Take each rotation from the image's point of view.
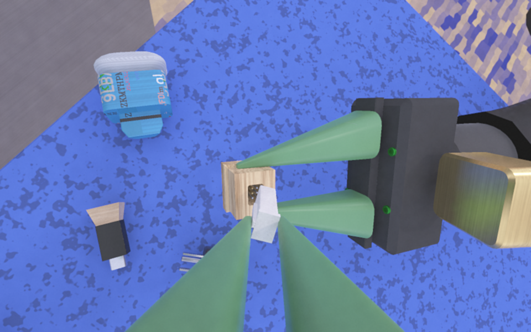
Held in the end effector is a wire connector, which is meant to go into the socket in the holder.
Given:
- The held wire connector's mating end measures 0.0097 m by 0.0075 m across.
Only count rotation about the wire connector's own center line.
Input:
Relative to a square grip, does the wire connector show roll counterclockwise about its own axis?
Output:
no
